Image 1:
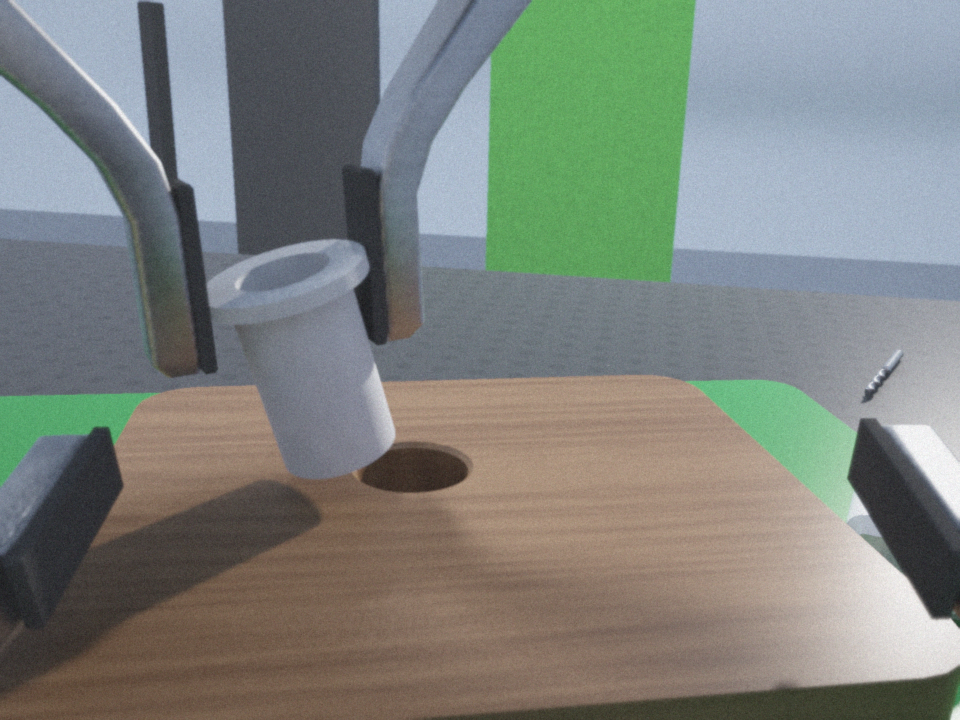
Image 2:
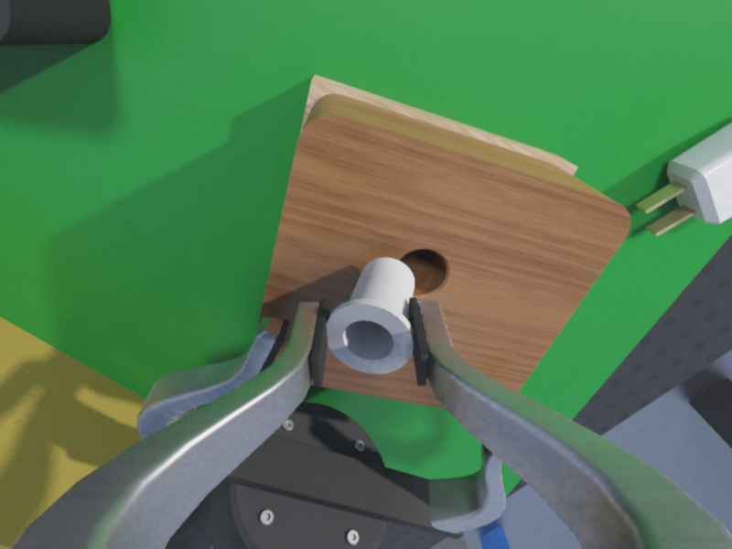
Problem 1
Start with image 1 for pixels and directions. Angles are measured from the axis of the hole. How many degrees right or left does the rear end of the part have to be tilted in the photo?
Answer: 14° right.
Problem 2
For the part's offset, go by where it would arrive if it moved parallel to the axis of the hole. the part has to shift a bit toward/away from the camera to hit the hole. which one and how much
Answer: away, 2.6 mm
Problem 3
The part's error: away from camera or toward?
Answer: Toward the camera.
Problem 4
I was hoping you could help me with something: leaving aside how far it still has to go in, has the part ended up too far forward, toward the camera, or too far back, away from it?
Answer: forward
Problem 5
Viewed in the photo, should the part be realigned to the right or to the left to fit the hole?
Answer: Right
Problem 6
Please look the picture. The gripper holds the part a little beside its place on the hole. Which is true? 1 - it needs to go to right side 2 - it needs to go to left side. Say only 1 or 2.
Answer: 1
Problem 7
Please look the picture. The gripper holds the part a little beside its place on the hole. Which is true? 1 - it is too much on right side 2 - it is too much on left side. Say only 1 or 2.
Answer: 2
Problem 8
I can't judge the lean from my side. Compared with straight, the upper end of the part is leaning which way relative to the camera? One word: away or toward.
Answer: toward
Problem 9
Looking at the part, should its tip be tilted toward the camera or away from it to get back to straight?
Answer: toward
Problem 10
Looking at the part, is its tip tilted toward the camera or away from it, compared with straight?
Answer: away
